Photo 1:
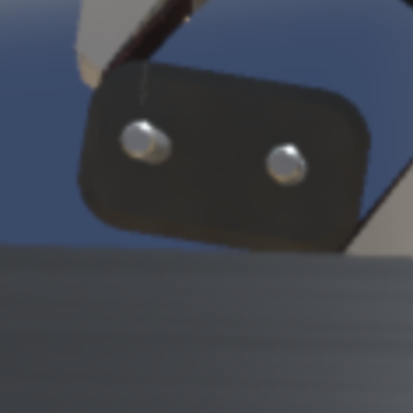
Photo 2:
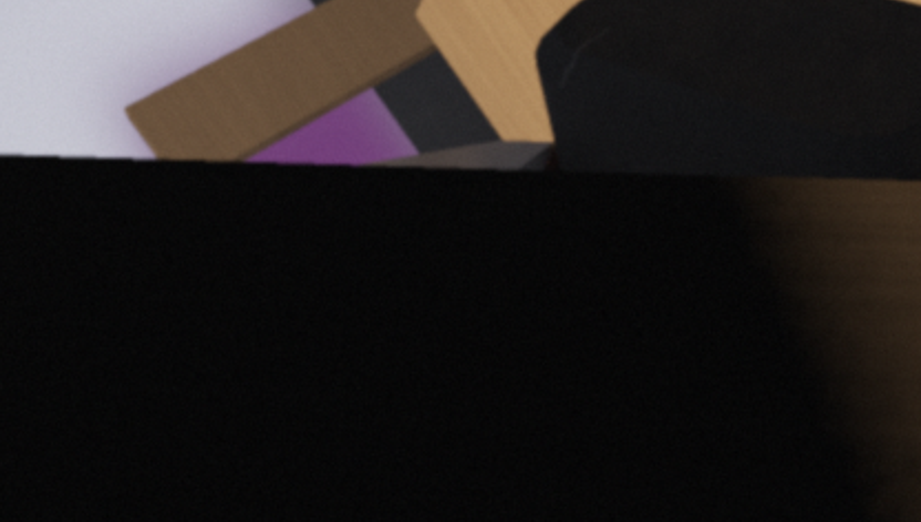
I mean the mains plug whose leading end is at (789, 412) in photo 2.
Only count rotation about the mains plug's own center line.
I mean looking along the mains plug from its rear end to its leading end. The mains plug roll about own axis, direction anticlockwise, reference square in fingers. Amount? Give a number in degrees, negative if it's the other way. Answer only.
-29.2

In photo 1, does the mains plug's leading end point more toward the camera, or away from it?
toward
